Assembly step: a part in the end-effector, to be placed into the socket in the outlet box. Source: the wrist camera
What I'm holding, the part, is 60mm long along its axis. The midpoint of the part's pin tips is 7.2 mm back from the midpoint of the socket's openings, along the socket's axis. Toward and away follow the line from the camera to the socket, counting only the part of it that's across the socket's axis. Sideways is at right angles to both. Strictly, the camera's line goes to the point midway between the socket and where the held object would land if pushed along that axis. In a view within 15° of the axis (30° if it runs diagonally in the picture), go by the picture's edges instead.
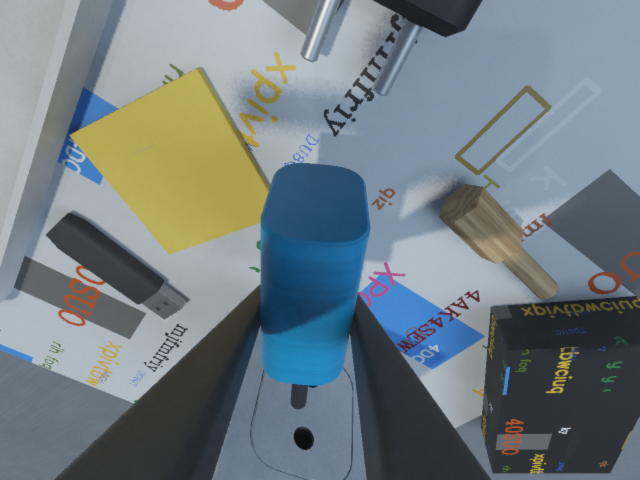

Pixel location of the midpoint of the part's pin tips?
(301,373)
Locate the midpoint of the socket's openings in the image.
(307,406)
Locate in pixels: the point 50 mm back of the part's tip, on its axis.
(314,235)
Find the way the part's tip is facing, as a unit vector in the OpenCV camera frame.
[-0.09, 0.81, 0.58]
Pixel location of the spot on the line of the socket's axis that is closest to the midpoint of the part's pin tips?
(318,395)
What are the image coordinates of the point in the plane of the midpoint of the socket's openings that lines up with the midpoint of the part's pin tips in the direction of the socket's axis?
(290,385)
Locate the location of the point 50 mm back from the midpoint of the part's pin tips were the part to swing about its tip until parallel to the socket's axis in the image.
(398,262)
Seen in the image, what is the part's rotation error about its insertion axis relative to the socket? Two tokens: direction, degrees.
anticlockwise 2
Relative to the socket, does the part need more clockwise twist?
Yes.
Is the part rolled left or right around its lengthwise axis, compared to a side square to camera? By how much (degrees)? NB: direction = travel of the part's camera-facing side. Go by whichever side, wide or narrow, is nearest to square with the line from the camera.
0°
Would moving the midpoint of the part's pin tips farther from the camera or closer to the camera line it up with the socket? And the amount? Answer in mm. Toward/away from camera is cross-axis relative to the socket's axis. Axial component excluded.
closer, 0.8 mm
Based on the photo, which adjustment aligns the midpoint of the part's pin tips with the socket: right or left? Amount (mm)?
right, 7.9 mm
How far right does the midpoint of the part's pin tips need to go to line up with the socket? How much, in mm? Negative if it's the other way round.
7.9
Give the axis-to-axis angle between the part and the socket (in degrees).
23°
